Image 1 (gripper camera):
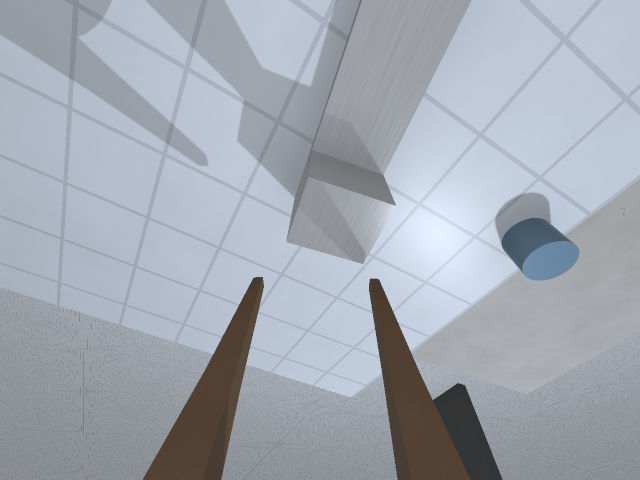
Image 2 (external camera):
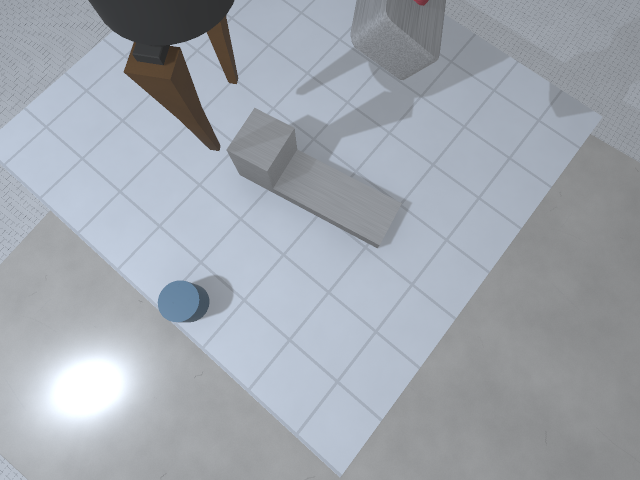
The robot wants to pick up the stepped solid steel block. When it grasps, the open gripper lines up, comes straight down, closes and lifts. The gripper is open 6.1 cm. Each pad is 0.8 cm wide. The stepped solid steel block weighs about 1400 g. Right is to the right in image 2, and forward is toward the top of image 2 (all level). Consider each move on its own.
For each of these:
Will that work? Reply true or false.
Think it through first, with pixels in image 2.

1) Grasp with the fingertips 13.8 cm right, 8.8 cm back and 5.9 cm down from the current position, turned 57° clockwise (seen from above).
Open fingertips: [348, 241] and [405, 217]
Their height above the table: 0.7 cm
Way in: clear.
The fingers overlap it by 0.8 cm from their tips.
They meet a corner or a slope.
That's too steep for friction to hold.
Answer: false

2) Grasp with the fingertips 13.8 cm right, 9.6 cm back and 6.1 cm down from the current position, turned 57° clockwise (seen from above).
Open fingertips: [349, 250] and [406, 226]
Their height above the table: 0.5 cm
Way in: clear.
The fingers overlap it by 1.0 cm from their tips.
They meet a corner or a slope.
That's too steep for friction to hold.
Answer: false
